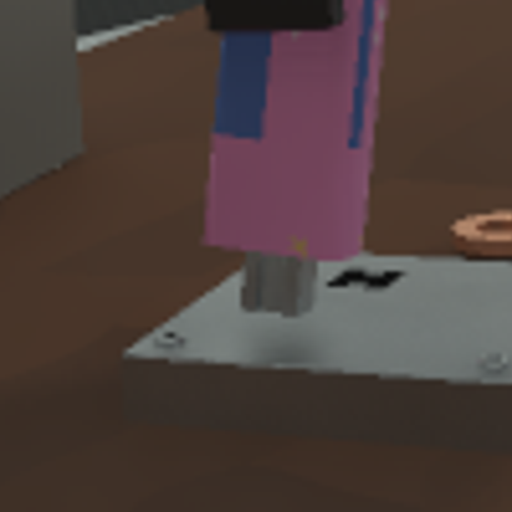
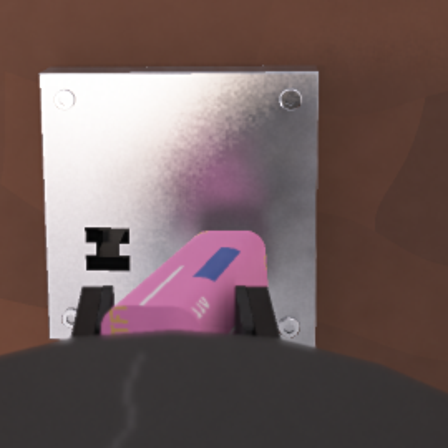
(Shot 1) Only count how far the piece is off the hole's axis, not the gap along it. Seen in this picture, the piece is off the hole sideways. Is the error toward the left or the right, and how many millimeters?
Toward the left, 13.3 mm

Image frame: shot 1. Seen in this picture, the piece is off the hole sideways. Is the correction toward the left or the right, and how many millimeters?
Toward the right, 13.3 mm

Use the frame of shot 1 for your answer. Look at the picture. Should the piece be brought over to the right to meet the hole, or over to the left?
right

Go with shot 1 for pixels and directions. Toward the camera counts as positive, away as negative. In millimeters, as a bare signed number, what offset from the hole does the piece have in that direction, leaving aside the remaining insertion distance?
24.7

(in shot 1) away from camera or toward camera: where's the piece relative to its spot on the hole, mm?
toward camera, 24.7 mm

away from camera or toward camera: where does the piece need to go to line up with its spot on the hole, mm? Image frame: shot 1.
away from camera, 24.7 mm

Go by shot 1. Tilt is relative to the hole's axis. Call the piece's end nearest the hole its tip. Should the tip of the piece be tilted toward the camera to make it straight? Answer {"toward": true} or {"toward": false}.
{"toward": false}

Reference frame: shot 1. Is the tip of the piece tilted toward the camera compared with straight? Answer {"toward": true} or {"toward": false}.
{"toward": true}

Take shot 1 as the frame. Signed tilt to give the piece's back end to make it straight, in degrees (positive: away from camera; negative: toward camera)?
-7°

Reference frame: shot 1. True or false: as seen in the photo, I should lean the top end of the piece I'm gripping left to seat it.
True
